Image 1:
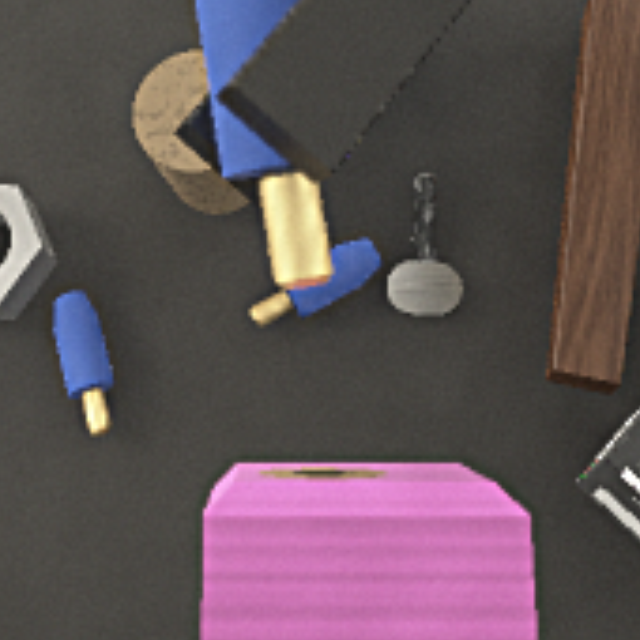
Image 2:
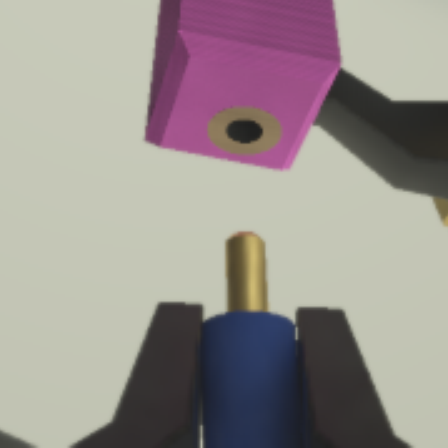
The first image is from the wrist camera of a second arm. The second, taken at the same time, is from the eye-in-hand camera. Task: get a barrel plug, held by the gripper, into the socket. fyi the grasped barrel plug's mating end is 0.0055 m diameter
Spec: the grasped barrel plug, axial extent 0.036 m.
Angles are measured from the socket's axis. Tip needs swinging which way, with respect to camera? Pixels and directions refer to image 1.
Toward the camera.

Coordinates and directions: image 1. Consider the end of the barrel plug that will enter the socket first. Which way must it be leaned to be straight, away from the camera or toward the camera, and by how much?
Toward the camera, 5°

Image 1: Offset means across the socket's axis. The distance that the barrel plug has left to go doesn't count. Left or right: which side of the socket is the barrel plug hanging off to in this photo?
left

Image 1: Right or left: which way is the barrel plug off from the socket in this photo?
It's off to the left.

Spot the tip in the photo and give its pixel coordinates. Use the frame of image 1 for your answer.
[305, 286]

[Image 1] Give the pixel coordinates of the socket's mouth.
[323, 473]

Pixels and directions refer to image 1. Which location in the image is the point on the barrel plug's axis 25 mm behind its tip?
[261, 23]

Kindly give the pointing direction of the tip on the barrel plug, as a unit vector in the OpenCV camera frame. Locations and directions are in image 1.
[0.16, 0.97, -0.20]

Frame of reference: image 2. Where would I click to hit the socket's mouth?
[244, 131]

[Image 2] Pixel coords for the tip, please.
[244, 236]

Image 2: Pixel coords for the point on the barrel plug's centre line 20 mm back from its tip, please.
[251, 409]

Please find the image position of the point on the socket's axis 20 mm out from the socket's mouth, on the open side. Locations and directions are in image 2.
[245, 257]

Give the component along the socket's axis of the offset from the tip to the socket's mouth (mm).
16.2 mm

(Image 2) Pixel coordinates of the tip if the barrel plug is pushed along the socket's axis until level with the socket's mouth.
[244, 137]

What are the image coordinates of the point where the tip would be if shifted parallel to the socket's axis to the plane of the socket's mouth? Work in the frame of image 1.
[307, 473]
